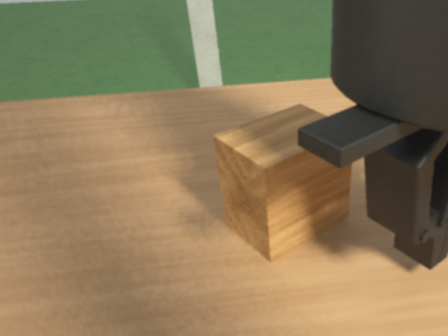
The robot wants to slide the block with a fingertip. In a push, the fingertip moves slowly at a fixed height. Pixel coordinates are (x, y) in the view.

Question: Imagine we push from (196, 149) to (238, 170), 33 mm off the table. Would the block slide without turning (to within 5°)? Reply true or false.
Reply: false
